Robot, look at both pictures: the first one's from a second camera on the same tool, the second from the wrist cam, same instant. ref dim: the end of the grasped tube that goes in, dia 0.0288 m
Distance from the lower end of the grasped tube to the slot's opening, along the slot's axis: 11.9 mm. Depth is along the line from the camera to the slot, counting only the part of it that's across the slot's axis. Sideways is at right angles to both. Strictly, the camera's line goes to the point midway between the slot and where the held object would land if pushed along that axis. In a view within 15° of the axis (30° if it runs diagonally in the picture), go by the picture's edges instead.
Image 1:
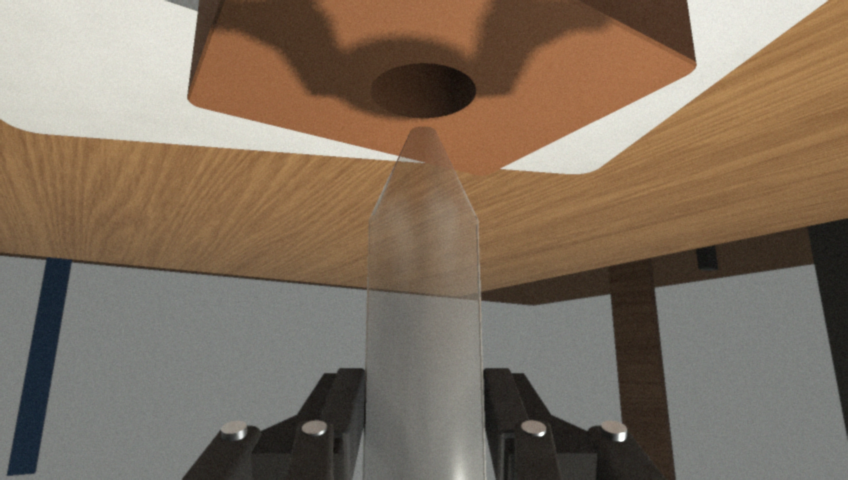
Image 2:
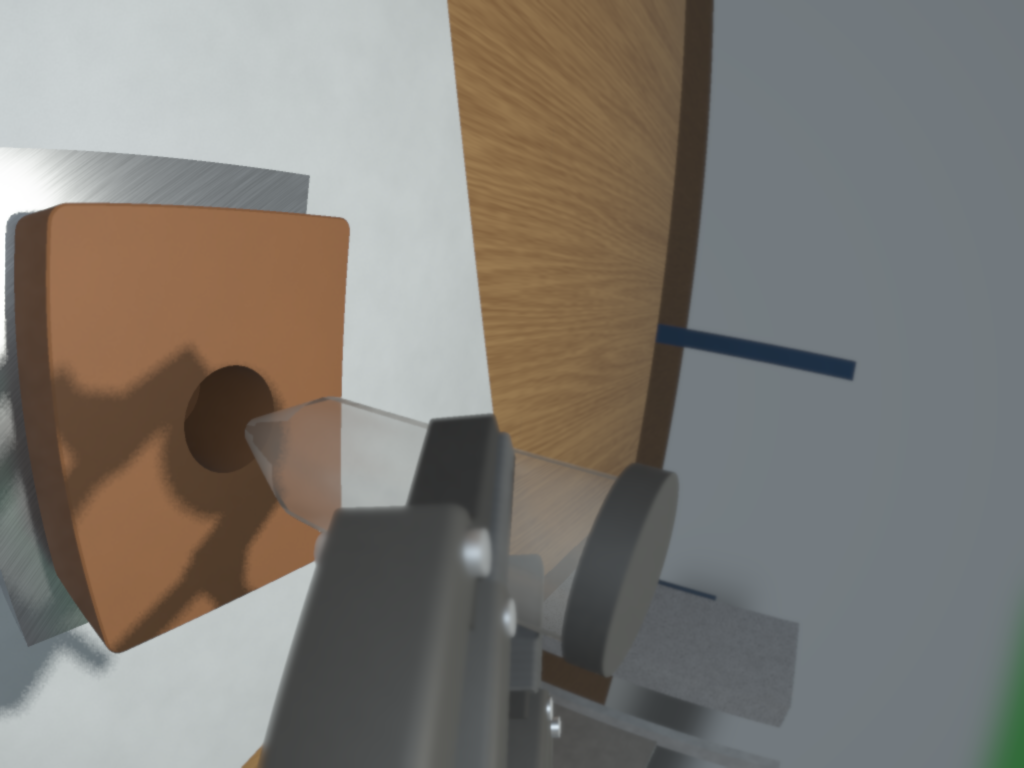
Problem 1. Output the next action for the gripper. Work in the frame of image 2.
It's lined up and straight, so push it straight in.
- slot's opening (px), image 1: [423, 93]
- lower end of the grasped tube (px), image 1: [423, 132]
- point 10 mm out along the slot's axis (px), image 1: [423, 125]
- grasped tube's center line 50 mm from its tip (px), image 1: [423, 314]
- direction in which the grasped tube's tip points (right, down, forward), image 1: [0.00, -0.97, 0.25]
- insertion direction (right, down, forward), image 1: [0.00, -0.97, 0.25]
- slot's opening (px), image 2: [231, 420]
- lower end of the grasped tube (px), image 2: [256, 431]
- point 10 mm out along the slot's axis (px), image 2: [251, 429]
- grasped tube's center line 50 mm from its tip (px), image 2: [405, 493]
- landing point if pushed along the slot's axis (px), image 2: [231, 420]
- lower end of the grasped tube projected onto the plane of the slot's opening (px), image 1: [423, 93]
